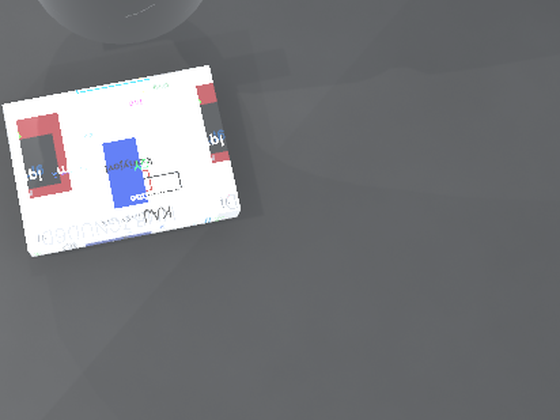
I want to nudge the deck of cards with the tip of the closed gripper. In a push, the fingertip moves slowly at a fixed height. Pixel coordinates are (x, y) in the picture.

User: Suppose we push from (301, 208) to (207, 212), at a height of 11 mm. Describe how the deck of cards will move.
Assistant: It slides, and turns clockwise by about 10° (seen from above).
